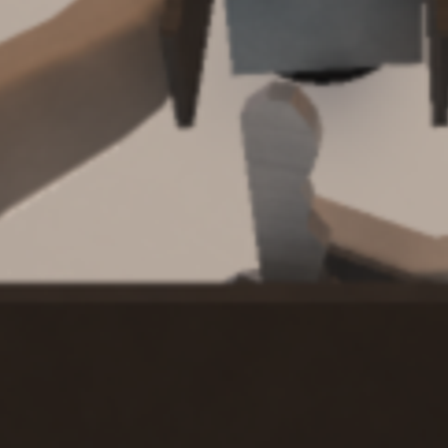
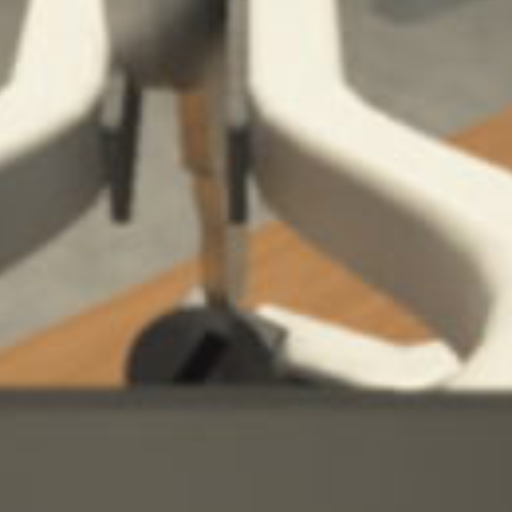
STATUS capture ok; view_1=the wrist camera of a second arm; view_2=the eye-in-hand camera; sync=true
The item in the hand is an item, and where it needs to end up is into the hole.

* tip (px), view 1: (281, 91)
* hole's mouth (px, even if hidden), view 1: (325, 32)
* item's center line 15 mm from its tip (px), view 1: (290, 193)
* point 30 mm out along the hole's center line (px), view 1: (336, 253)
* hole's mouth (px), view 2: (197, 367)
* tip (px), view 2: (229, 300)
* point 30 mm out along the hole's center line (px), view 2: (188, 150)
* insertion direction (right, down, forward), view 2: [0.00, 0.78, 0.62]
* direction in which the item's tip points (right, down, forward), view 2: [0.08, 0.80, 0.59]
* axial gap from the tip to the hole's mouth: 6 mm
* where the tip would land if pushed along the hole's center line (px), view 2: (230, 337)
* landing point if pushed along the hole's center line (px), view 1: (277, 42)
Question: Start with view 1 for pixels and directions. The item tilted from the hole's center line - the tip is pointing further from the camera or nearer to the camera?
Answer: nearer
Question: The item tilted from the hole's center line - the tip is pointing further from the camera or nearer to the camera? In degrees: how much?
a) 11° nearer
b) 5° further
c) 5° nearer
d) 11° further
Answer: c
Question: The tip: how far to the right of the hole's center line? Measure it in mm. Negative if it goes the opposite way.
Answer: -4
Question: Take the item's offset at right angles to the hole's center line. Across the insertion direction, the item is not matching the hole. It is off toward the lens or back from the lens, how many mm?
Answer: Toward the lens, 1 mm.
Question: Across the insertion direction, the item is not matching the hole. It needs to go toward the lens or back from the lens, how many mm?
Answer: Back from the lens, 1 mm.
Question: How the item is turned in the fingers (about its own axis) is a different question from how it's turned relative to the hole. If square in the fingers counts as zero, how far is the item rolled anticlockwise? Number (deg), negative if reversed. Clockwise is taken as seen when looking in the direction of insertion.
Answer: -13
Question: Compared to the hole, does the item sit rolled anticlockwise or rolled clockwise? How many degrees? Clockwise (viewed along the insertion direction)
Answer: 16° anticlockwise
